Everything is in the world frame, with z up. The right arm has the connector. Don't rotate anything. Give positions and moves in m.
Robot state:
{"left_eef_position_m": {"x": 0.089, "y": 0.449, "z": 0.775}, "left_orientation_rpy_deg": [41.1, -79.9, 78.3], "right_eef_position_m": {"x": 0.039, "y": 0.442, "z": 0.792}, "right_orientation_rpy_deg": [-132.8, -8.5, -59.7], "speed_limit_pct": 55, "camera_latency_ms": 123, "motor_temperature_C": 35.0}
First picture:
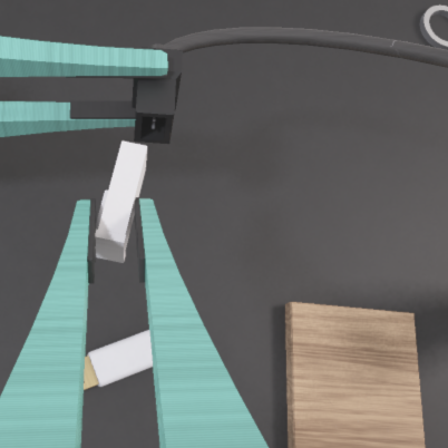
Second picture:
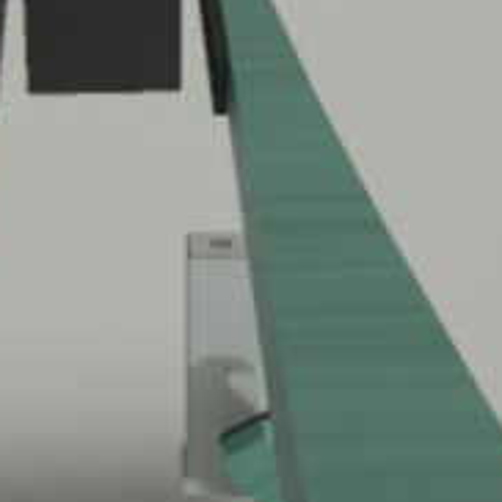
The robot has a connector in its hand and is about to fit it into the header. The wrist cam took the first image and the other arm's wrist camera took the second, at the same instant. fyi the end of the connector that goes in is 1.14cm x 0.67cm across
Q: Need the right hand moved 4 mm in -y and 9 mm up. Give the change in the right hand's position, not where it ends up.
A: {"x": 0.000, "y": -0.004, "z": 0.009}
